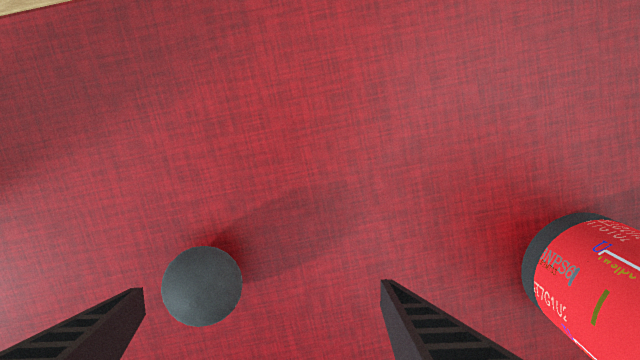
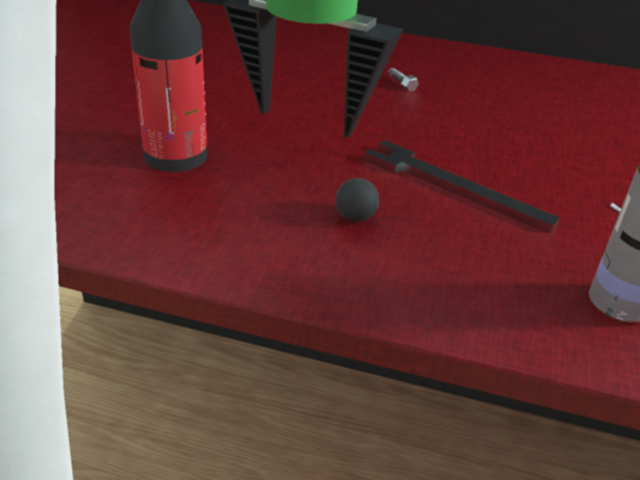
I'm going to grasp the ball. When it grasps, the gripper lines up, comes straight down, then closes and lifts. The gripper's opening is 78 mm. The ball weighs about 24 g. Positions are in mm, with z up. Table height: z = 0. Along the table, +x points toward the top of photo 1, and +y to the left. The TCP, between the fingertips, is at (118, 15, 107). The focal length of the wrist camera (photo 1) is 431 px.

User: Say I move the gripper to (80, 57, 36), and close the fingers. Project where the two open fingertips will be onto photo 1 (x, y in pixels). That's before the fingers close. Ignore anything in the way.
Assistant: (117, 303) and (272, 297)

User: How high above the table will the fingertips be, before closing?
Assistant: 36 mm

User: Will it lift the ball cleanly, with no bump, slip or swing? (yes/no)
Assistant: no
